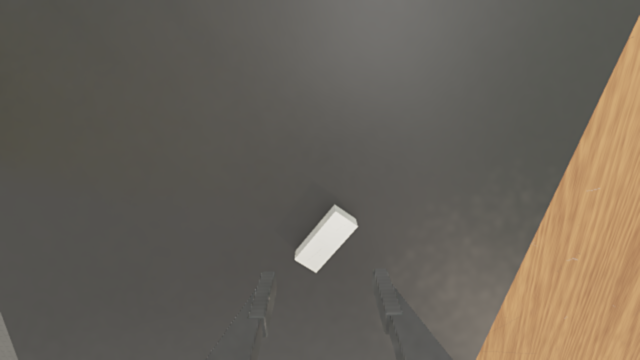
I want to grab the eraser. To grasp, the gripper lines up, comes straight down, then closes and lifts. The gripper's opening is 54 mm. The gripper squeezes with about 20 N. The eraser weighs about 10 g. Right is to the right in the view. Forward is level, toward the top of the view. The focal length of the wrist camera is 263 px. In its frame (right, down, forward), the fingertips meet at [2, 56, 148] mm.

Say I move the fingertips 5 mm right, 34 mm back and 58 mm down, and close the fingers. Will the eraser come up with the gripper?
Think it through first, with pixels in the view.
Open fingertips: [295, 263] and [361, 261]
Their height above the table: 6 mm
Way in: clear.
The fingers overlap it by 5 mm from their tips.
They meet a corner or a slope.
That's too steep for friction to hold.
Answer: No.
